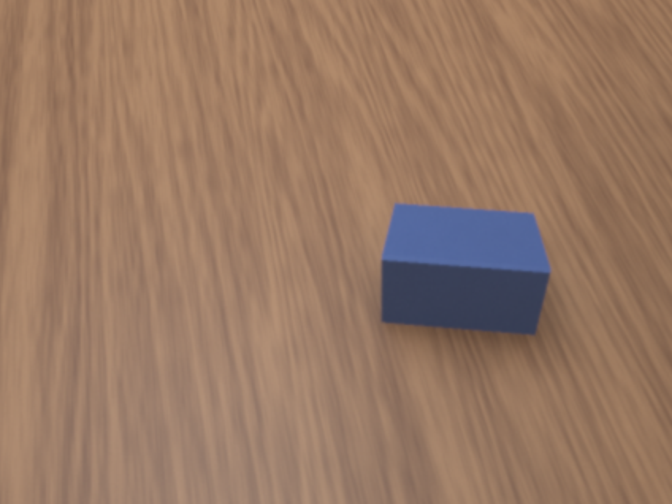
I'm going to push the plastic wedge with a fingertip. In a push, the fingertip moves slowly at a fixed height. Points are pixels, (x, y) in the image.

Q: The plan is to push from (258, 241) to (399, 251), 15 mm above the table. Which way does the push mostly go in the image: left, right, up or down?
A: right

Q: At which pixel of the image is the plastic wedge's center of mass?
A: (462, 263)

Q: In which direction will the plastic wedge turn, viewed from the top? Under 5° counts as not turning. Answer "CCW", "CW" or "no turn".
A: no turn
